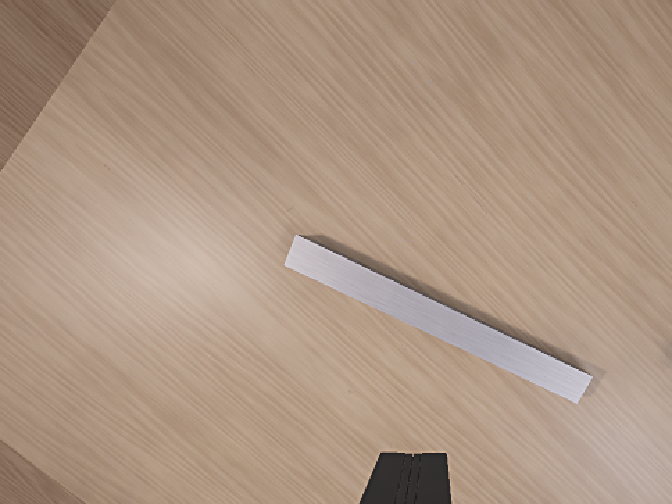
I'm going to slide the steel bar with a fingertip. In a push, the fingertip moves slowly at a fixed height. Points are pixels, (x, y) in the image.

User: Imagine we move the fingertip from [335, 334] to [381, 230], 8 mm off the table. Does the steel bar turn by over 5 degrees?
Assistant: Yes.

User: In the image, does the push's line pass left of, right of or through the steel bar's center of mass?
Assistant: Left of it

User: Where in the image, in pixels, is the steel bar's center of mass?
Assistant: [442, 320]

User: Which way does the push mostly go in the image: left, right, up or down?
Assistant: up
